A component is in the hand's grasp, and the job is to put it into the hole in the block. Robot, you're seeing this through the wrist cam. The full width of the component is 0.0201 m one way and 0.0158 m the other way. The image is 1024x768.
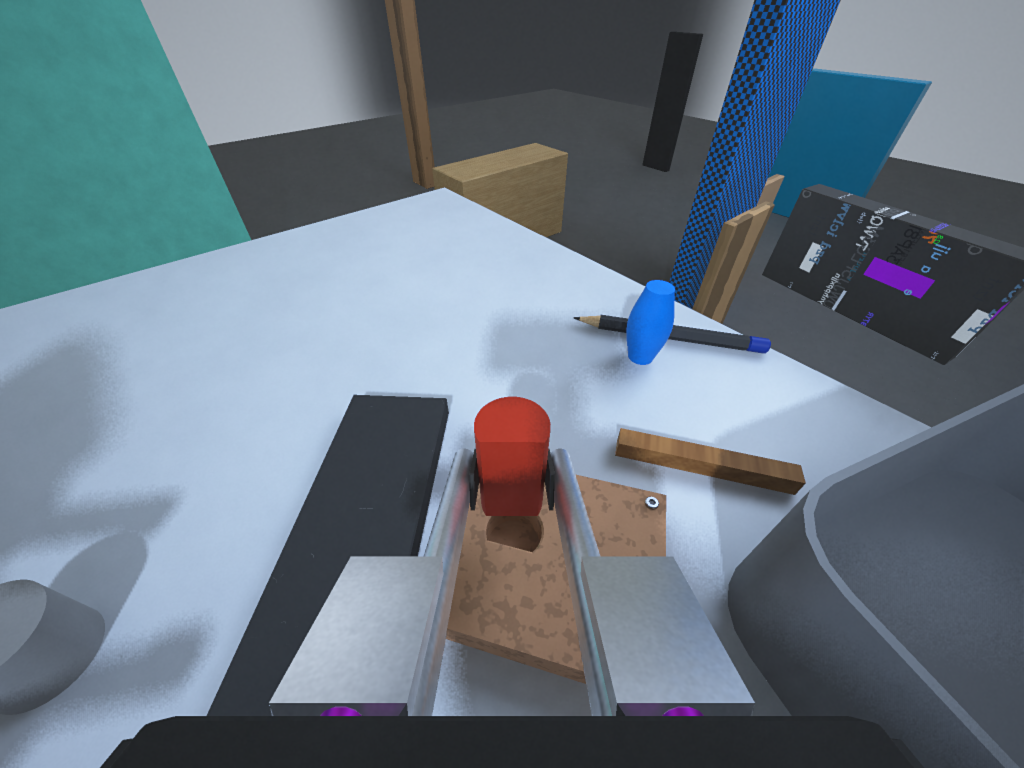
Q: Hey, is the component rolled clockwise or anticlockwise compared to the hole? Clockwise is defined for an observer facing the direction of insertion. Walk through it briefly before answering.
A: Across its leading end, its midline runs from x=481, y=499 to x=542, y=499
Matched to the hole, that would run from x=482, y=492 to x=541, y=506
So it's rolled about 15° anticlockwise
Final answer: Anticlockwise

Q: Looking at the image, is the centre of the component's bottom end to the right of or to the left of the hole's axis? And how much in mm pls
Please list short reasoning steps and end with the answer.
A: Leading end at x=511, y=499, hole at x=513, y=530
Gap along the axis ≈ 21.9 mm
Pushed straight in, it lands at x=511, y=530
Its miss has a component of 2.2 px to the left
Scale that way ≈ 2.74 px/mm
Offset = 2.2 / 2.74 = 0.8 mm
Final answer: Left, 0.8 mm

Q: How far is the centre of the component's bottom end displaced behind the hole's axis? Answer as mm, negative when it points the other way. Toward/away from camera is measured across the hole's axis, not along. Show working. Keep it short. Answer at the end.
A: Leading end at x=511, y=499, hole at x=513, y=530
Gap along the axis ≈ 21.9 mm
Pushed straight in, it lands at x=511, y=530
Its miss has a component of 0.7 px toward the viewer
Scale that way ≈ 2.62 px/mm
Offset = 0.7 / 2.62 = 0.3 mm
Final answer: -0.3

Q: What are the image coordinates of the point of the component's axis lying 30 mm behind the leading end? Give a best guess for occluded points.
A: x=512, y=444

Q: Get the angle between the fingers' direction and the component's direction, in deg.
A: 61°
